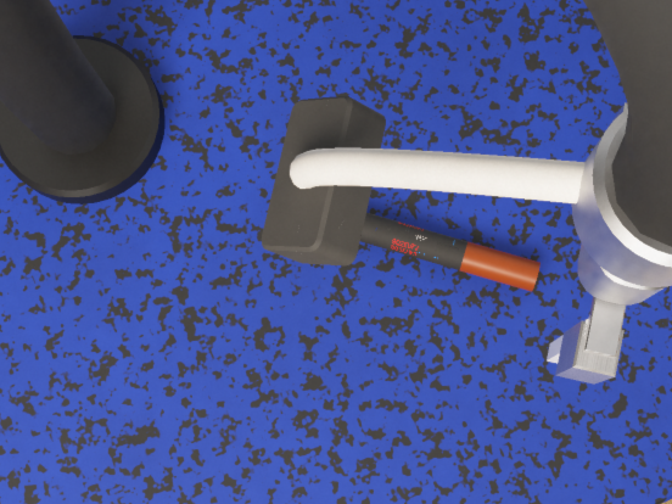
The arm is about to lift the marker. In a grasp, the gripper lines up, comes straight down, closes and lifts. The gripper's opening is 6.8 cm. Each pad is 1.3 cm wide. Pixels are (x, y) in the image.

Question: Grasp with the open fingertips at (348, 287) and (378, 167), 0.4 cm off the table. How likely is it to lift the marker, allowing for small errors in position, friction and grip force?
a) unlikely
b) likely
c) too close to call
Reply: b
